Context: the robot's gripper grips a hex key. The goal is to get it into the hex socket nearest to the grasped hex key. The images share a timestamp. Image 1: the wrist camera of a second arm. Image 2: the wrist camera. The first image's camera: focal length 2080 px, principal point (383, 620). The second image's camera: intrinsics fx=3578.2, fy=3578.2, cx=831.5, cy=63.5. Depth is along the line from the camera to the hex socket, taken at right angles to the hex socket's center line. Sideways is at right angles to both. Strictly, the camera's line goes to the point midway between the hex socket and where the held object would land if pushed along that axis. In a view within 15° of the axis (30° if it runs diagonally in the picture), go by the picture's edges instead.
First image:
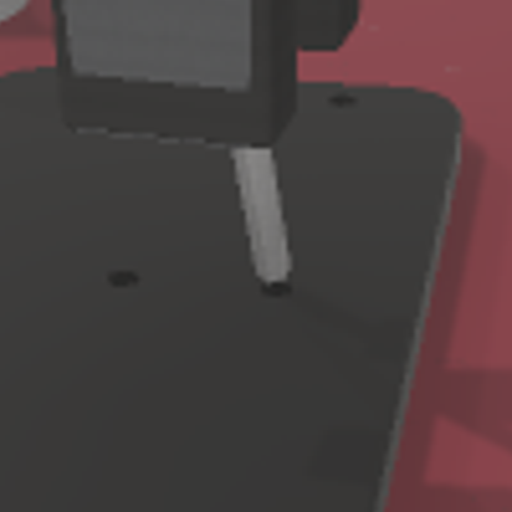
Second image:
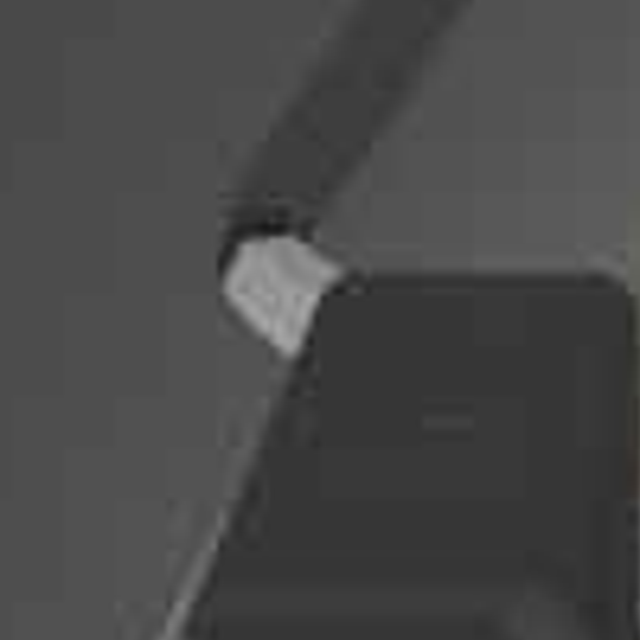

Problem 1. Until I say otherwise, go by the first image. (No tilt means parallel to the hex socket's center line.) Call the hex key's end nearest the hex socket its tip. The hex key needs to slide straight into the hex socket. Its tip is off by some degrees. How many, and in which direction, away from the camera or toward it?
28 degrees, away from the camera.

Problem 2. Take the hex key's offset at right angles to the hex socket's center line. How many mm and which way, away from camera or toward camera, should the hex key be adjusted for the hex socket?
0.6 mm away from the camera.

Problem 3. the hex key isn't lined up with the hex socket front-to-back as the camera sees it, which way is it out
forward, toward the camera

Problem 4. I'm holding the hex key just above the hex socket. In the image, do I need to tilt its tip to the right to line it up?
No

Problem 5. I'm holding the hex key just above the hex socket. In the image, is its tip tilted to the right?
Yes

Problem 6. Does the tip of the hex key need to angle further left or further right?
Further left
